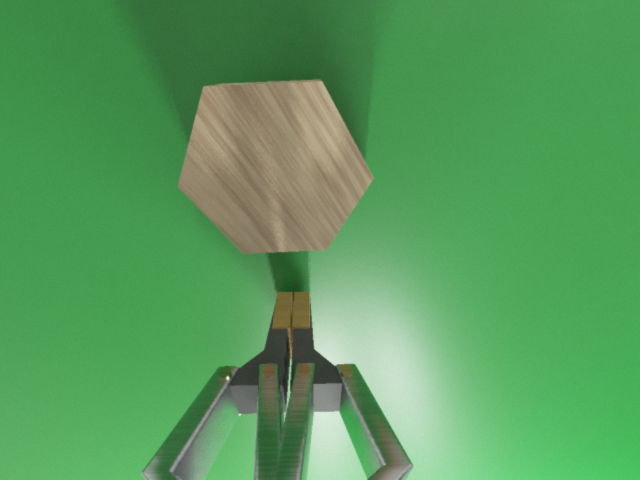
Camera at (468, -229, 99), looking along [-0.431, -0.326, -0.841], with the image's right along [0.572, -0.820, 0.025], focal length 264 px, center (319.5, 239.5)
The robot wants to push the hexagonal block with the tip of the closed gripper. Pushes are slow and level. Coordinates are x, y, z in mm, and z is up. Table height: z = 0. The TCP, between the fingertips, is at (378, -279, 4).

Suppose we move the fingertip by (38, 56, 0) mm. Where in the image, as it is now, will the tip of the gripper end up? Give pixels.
(222, 192)

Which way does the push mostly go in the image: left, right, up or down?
up

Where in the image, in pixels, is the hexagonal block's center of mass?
(278, 173)

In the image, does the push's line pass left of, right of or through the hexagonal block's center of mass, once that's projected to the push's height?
Left of it

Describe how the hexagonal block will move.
It slides, and turns clockwise by about 35° (seen from above).
